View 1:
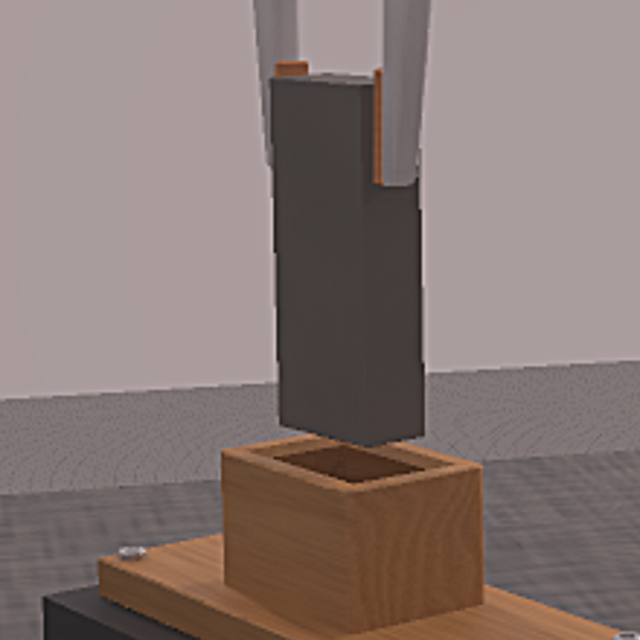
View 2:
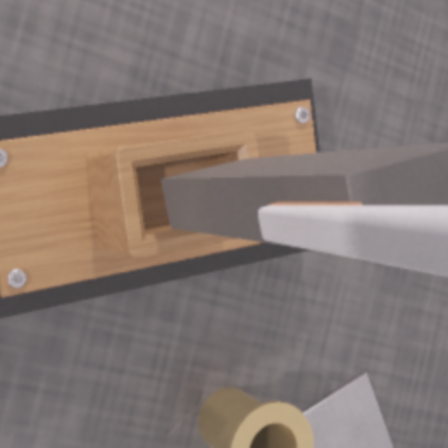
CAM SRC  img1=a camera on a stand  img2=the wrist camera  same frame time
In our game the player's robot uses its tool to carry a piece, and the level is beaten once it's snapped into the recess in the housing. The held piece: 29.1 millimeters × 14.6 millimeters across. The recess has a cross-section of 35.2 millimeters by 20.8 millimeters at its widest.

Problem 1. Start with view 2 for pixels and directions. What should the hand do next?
Turn the piece 4° clockwise, as seen from its tail end. Then slide it straight in.
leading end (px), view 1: (351,431)
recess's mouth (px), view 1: (349,457)
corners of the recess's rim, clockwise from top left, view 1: (259,450), (343,435), (442,464), (355,480)
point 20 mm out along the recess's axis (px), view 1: (347,359)
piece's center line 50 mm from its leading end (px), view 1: (345,185)
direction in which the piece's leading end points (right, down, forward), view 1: [0.01, 0.99, 0.13]
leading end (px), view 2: (208,192)
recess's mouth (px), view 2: (195,192)
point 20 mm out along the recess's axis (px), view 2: (232,193)
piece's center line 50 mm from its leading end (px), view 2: (331,195)
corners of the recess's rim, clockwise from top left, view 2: (138,166), (241,150), (249,216), (148,235)
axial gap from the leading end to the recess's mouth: 6 mm
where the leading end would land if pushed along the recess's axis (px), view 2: (199,192)
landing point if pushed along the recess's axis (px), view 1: (351,458)
